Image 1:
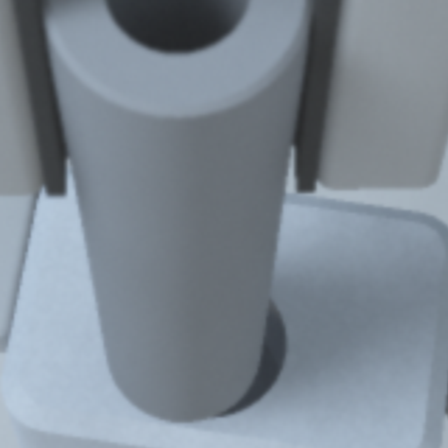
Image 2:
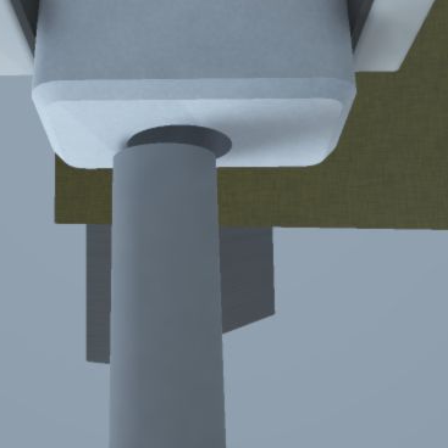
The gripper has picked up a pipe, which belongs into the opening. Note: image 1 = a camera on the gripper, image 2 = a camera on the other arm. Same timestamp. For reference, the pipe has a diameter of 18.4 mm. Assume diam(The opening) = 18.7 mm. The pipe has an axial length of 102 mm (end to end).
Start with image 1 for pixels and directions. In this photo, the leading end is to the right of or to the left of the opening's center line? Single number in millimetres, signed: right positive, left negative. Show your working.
Leading end at x=183, y=346, opening at x=208, y=342
Gap along the axis ≈ 1.9 mm
Pushed straight in, it lands at x=183, y=351
Its miss has a component of 24.9 px left
Scale that way ≈ 8.43 px/mm
Offset = 24.9 / 8.43 = 3.0 mm
So: -3.0
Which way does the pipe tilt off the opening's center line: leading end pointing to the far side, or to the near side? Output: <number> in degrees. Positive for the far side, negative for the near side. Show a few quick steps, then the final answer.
Leading end at x=183, y=346
50 mm back along its center line: x=181, y=219
If it were straight, that would be at x=180, y=180
The difference has a component of 37.7 px to the near side
At about 9.94 px/mm, that's 37.7 / 9.94 = 3.8 mm
Its tail end leans asin(3.8 / 50) = 4° that way, so its leading end points to the far side
So: 4
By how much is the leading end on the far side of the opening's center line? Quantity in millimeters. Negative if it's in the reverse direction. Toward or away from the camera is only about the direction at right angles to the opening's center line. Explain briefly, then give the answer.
Image 1: leading end at x=183, y=346, opening at x=208, y=342
Image 2: leading end at x=164, y=159, opening at x=179, y=145
Let g be the gap along the axis, d the offset away from image 1's camera, and s the offset to the right in image 1
s ≈ -3.0 mm
In image 1 it looks -0.5 mm out along the axis: 0.31 g + 0.95 d + 0.02 s = -0.5
In image 2 it looks 2.4 mm out along the axis: 0.93 g - 0.37 d - 0.07 s = 2.4
Solving: g = 1.9 mm, d = -1.1 mm
So: -1.1
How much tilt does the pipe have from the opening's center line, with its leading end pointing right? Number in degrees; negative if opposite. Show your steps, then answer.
Leading end at x=183, y=346
50 mm back along its center line: x=181, y=219
If it were straight, that would be at x=180, y=180
The difference has a component of 1.0 px right
At about 10.74 px/mm, that's 1.0 / 10.74 = 0.1 mm
Its tail end leans asin(0.1 / 50) = 0° that way
So: 0
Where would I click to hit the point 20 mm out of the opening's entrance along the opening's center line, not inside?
x=209, y=285
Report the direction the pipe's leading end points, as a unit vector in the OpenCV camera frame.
[0.00, 0.30, 0.96]
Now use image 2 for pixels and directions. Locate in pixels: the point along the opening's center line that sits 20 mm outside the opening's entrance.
x=179, y=256
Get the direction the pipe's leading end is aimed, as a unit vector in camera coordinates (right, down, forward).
[-0.02, -0.92, 0.39]
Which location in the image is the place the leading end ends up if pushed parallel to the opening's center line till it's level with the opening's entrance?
x=164, y=149
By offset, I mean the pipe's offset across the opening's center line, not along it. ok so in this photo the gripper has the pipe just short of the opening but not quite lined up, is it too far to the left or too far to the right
too far to the left
